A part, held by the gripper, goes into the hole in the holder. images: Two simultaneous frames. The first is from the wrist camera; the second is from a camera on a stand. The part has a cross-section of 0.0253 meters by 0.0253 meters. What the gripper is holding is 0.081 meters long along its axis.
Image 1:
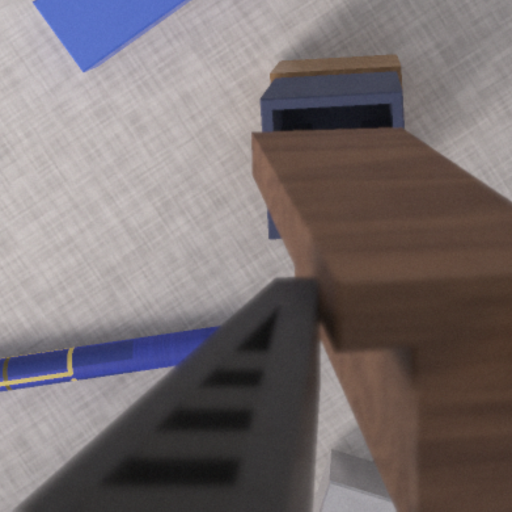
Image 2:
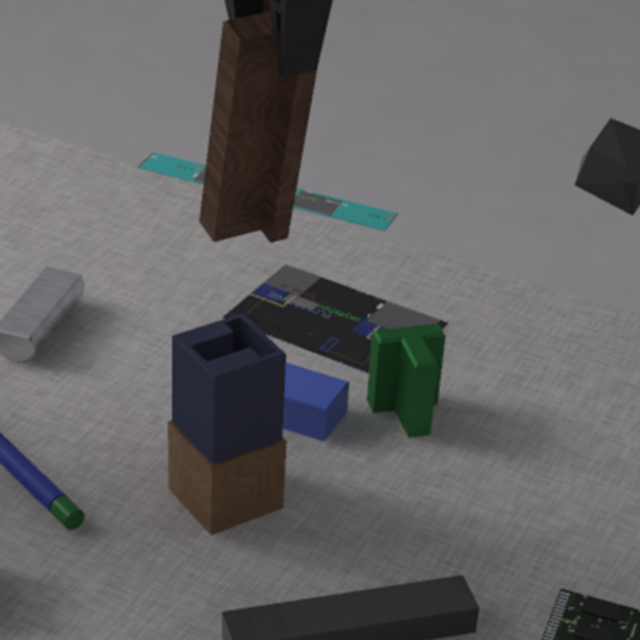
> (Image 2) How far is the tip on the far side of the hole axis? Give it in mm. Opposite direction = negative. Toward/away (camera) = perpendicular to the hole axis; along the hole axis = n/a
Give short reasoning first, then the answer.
Tip at (238, 224), hole at (228, 343)
Gap along the axis ≈ 48.7 mm
Pushed straight in, it lands at (235, 341)
Its miss has a component of 2.4 px away from the camera
Scale that way ≈ 1.56 px/mm
Offset = 2.4 / 1.56 = 1.5 mm
Final answer: +1.5
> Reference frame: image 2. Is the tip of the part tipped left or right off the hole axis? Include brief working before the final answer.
Tip at (238, 224)
50 mm back along its center line: (255, 106)
If it were straight, that would be at (241, 91)
The difference has a component of 14.1 px right
At about 3.08 px/mm, that's 14.1 / 3.08 = 4.6 mm
Its tail end leans asin(4.6 / 50) = 5° that way, so its tip points left
Final answer: left
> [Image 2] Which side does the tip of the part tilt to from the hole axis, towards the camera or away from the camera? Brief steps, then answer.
Tip at (238, 224)
50 mm back along its center line: (255, 106)
If it were straight, that would be at (241, 91)
The difference has a component of 12.1 px towards the camera
At about 1.42 px/mm, that's 12.1 / 1.42 = 8.5 mm
Its tail end leans asin(8.5 / 50) = 10° that way, so its tip points away from the camera
Final answer: away
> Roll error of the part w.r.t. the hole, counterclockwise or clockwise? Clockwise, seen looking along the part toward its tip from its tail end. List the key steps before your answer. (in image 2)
Across its tip, its midline runs from (207, 232) to (269, 217)
Matched to the hole, that would run from (208, 234) to (268, 215)
So it's rolled about 3° clockwise
Final answer: clockwise
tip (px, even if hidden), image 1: (327, 204)
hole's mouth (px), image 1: (335, 166)
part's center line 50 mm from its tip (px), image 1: (394, 298)
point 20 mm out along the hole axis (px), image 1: (332, 185)
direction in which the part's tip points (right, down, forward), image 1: [-0.19, -0.08, 0.98]
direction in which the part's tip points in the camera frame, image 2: [-0.13, 0.62, 0.77]
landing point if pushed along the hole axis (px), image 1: (334, 151)
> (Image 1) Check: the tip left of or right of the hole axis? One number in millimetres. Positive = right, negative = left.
-0.1
